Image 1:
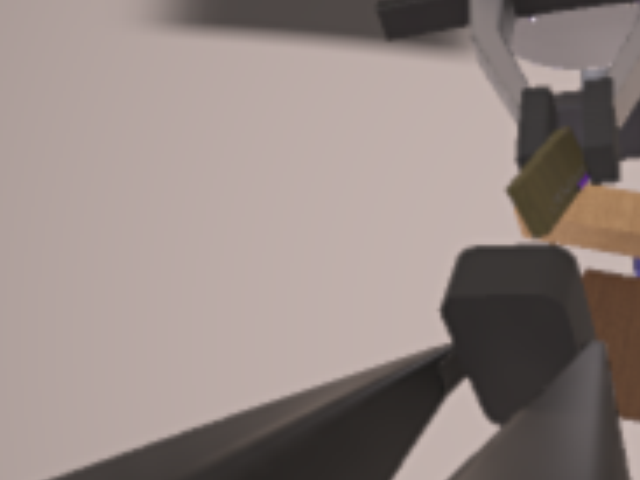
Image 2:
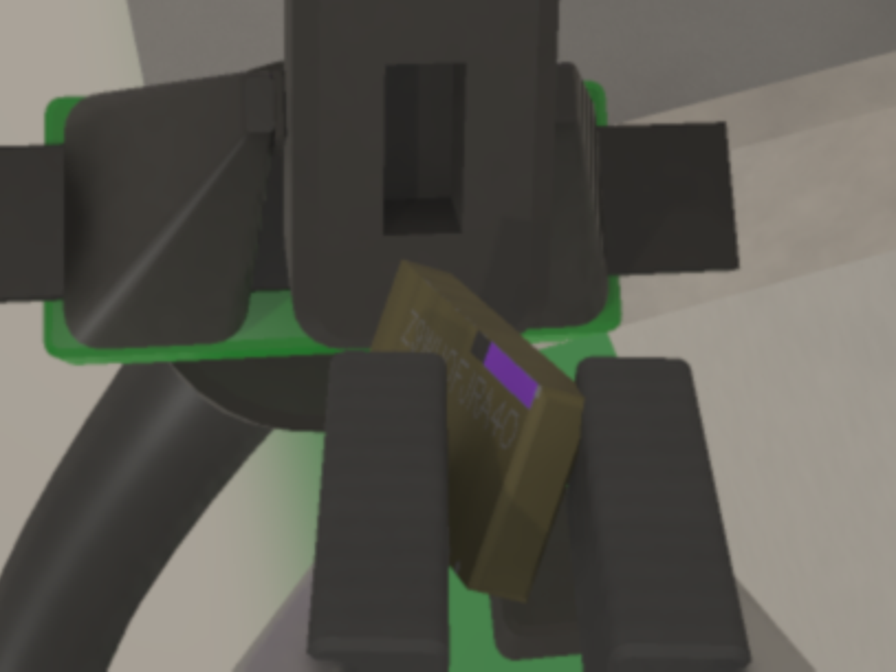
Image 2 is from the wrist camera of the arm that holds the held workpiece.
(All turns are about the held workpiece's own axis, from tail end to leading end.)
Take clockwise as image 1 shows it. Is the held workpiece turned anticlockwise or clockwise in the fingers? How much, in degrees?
19 degrees anticlockwise

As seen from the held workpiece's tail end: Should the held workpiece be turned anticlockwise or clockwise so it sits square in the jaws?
Anticlockwise

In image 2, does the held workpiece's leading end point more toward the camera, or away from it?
Away
